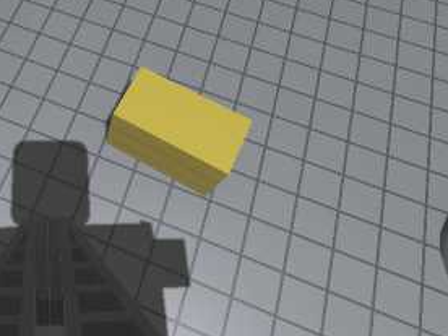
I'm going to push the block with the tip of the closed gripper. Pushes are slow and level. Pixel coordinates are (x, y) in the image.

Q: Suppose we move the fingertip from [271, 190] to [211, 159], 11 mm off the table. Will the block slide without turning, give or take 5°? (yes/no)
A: yes
